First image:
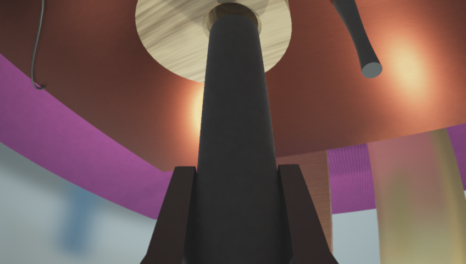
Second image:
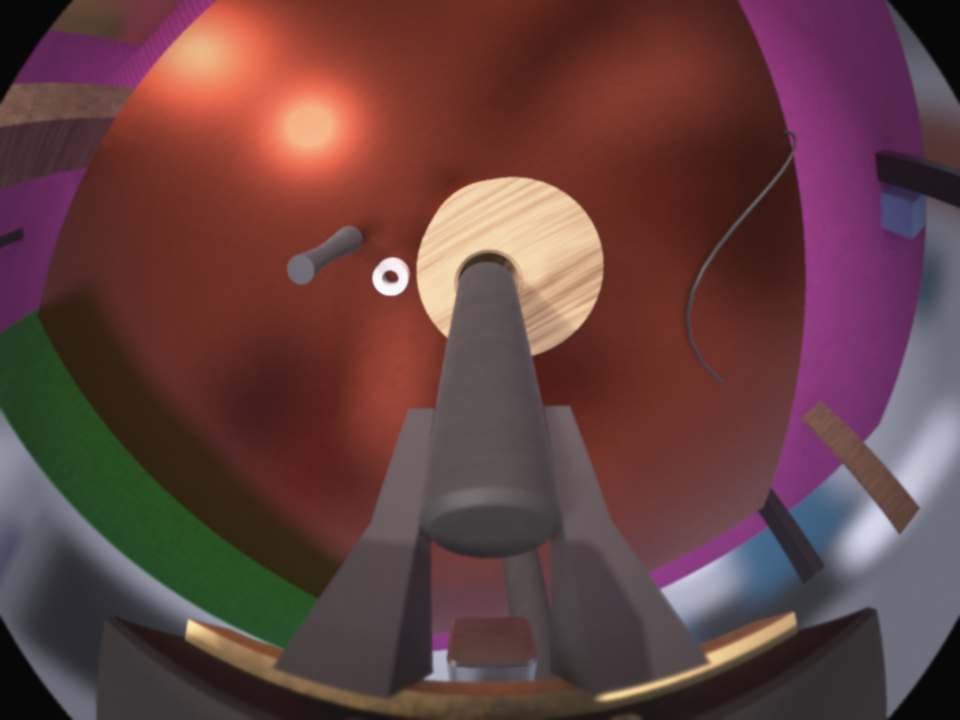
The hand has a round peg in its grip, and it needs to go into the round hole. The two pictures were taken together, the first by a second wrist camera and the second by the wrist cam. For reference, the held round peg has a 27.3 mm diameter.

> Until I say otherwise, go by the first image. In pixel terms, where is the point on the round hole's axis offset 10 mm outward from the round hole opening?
(230,36)
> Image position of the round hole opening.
(231,26)
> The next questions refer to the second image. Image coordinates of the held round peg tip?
(486,288)
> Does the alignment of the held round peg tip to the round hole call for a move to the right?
yes
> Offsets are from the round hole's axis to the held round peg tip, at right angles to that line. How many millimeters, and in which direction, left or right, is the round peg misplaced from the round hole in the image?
1.9 mm, left
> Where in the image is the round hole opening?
(489,283)
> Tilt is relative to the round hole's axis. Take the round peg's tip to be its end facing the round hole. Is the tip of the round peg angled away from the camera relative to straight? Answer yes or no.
no
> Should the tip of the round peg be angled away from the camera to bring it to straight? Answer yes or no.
yes
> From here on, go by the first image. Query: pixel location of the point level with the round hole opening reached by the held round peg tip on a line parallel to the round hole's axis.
(235,26)
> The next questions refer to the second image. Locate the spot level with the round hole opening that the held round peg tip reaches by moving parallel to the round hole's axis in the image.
(485,283)
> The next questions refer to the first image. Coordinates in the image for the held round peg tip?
(234,34)
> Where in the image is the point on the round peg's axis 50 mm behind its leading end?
(235,98)
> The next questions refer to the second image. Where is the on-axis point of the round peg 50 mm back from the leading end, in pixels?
(487,342)
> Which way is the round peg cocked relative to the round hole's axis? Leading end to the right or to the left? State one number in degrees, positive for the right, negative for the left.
+6
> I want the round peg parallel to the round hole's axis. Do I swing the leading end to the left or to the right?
left
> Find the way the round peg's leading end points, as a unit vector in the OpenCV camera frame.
[0.01, -0.56, 0.83]
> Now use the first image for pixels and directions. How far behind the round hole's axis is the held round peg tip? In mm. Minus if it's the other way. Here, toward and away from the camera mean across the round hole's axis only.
-0.3
